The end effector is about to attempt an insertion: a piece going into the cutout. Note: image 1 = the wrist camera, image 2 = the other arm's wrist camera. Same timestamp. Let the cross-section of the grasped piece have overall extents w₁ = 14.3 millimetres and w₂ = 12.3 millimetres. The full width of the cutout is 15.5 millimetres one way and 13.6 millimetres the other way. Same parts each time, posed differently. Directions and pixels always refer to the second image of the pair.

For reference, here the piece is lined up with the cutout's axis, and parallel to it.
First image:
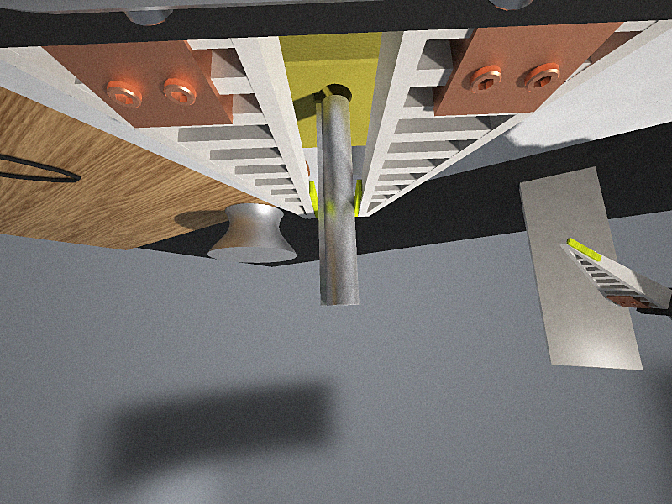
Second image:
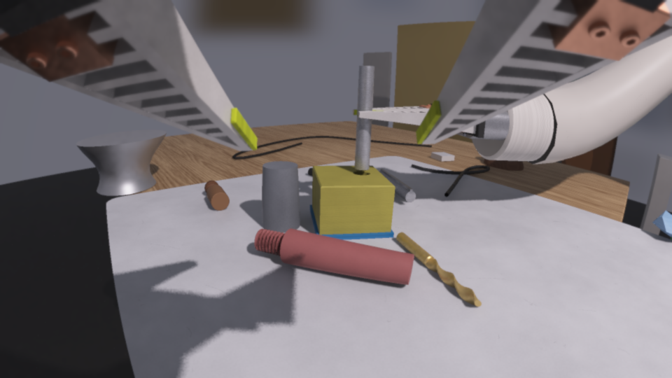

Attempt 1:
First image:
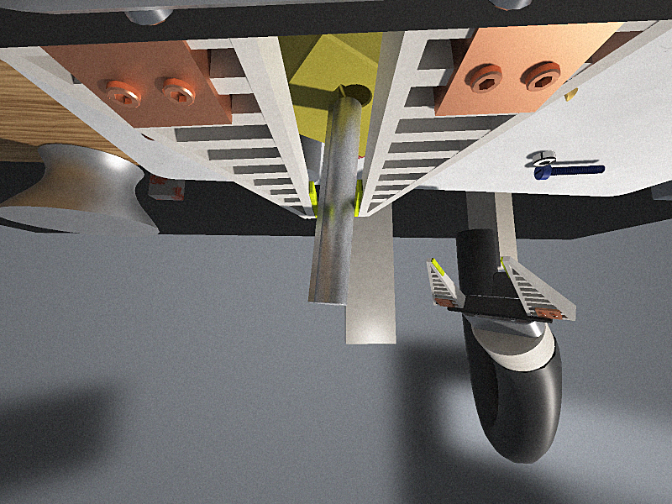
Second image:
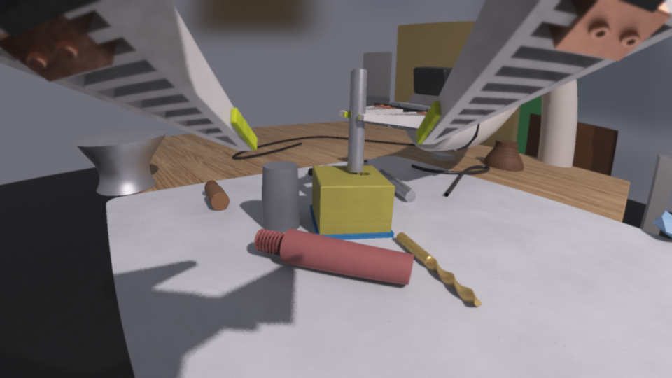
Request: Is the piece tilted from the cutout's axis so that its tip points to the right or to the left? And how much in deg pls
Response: 0 deg
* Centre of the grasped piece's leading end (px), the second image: (355, 171)
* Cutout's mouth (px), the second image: (361, 173)
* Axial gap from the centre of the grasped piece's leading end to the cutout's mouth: 1.4 mm

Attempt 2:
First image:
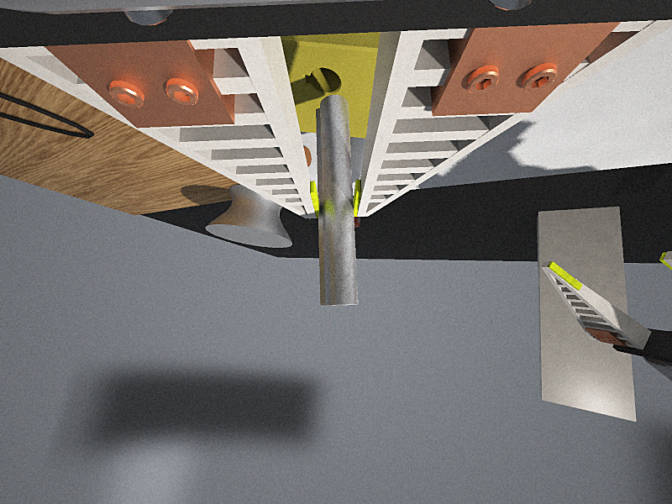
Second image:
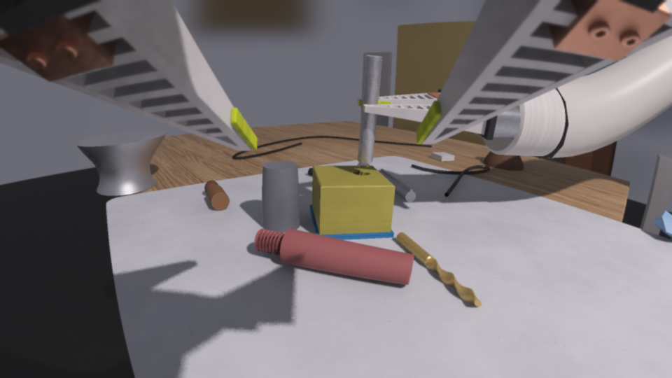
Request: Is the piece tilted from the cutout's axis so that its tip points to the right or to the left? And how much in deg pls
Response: Left, 2 deg
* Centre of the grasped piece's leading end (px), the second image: (364, 160)
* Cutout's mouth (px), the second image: (361, 173)
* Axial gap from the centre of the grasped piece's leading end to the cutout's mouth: 11.7 mm

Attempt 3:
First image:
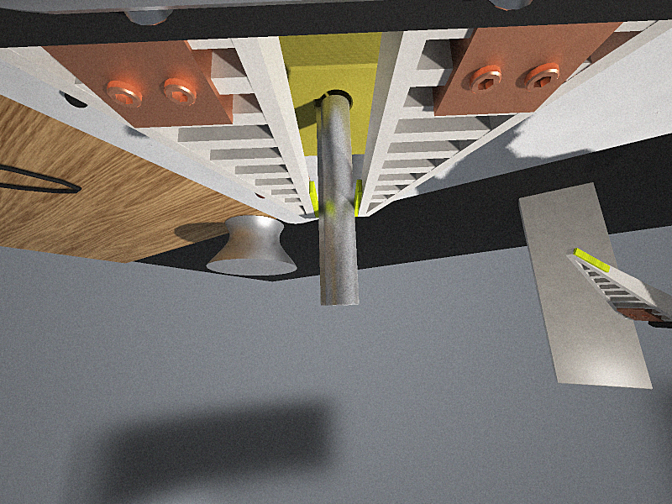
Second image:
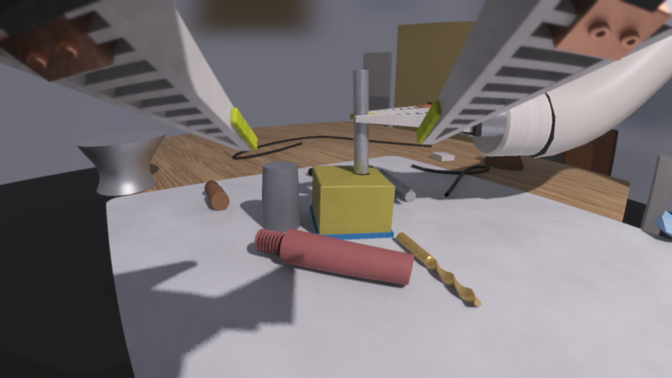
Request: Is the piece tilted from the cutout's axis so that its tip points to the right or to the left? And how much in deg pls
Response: Right, 3 deg
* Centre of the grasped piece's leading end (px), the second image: (361, 172)
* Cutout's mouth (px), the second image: (361, 173)
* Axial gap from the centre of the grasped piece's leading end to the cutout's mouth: 0.5 mm

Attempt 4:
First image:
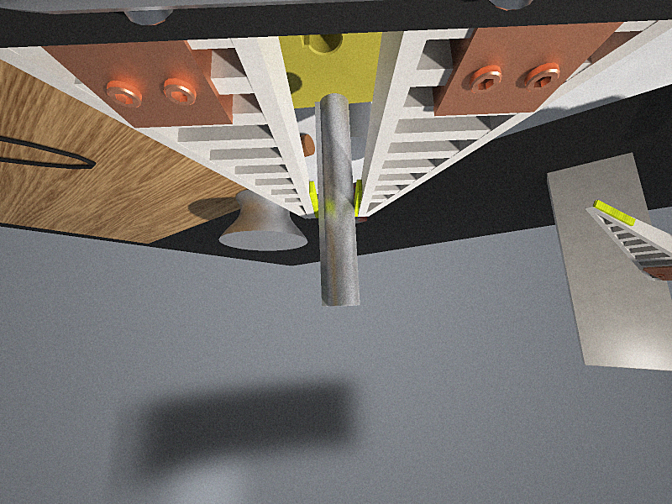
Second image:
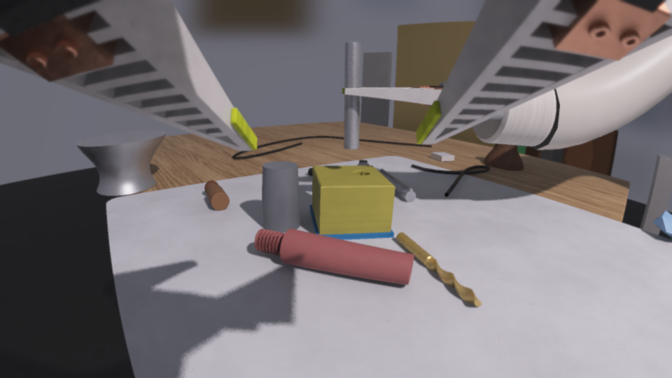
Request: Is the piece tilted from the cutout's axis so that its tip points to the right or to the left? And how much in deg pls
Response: Right, 1 deg
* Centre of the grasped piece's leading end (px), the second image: (351, 148)
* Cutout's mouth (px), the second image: (361, 173)
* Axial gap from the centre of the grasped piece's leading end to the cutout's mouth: 21.6 mm

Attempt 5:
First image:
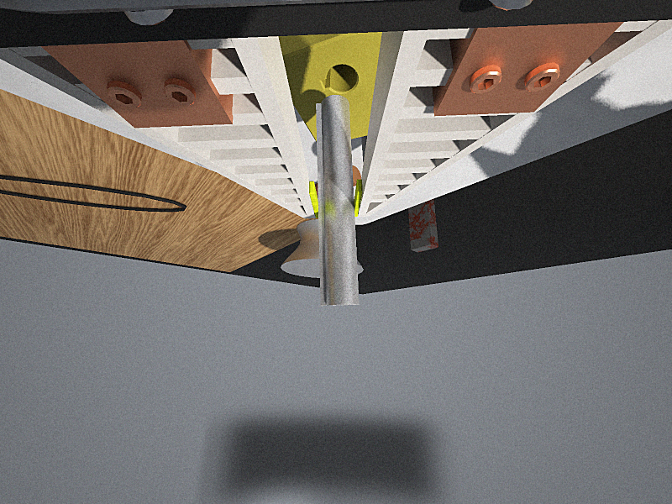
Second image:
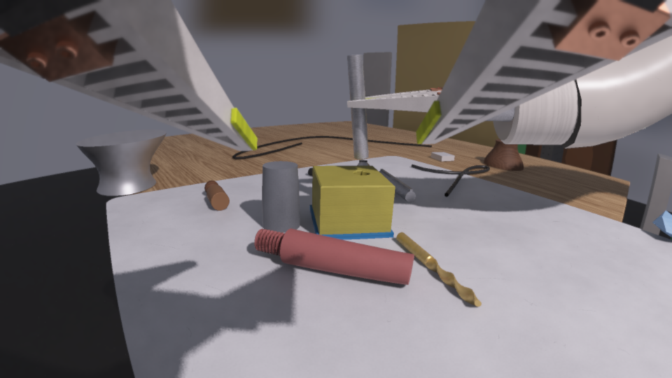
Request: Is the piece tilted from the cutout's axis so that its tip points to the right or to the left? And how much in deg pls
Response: Right, 6 deg
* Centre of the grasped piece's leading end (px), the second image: (361, 157)
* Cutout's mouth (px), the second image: (361, 173)
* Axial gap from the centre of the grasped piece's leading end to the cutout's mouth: 12.7 mm
